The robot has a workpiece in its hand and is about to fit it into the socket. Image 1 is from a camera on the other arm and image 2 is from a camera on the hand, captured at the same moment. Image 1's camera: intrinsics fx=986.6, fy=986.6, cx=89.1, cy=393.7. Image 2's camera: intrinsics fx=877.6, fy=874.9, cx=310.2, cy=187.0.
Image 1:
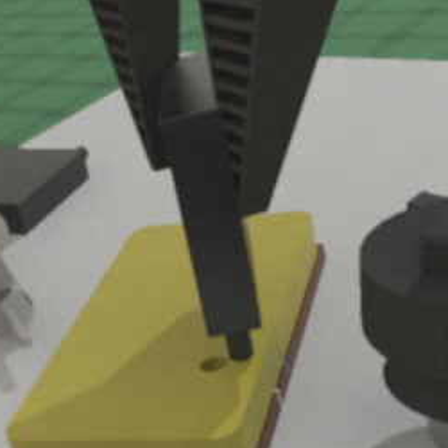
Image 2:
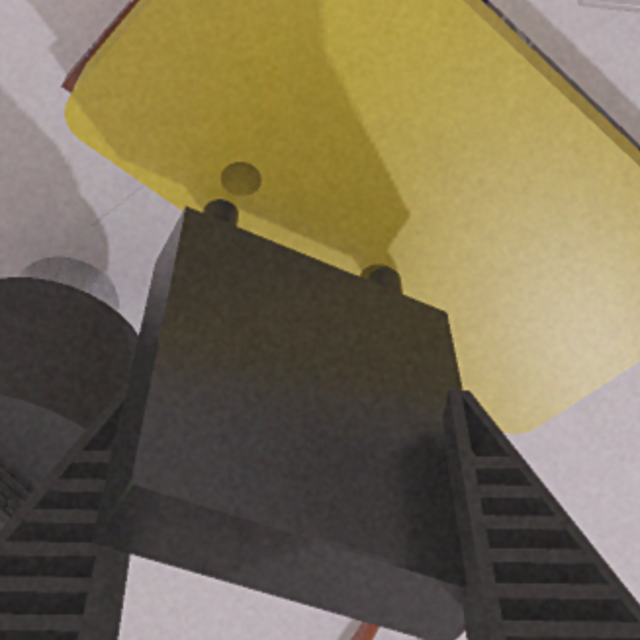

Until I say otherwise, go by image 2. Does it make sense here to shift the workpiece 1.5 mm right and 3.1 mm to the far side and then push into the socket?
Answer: Not yet. That move goes the wrong way. Turn the workpiece 15 deg clockwise, as seen from its tail end. Shift the workpiece 1.5 mm right and 3.1 mm to the near side. Then slide it straight in.
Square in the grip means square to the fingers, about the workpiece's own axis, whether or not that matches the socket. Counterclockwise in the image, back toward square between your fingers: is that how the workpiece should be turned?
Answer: Yes
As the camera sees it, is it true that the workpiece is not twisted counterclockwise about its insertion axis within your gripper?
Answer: Yes
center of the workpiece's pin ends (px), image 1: (239, 324)
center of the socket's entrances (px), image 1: (227, 329)
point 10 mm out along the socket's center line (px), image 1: (221, 298)
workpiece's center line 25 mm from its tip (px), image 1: (222, 244)
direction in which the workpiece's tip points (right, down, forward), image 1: [0.25, 0.82, 0.51]
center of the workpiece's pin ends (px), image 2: (304, 246)
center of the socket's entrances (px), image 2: (312, 231)
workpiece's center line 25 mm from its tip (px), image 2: (304, 334)
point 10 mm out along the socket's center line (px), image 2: (312, 262)
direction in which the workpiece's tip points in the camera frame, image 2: [-0.01, -0.55, 0.83]
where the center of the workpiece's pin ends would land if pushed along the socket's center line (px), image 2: (304, 243)
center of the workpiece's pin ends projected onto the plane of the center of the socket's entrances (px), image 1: (239, 327)
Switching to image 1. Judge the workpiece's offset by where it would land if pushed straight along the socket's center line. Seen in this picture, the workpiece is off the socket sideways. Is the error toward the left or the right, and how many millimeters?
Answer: Toward the right, 3.4 mm
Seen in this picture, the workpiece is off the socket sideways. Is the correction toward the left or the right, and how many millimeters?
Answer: Toward the left, 3.4 mm
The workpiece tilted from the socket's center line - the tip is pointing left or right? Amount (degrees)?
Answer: 0 deg
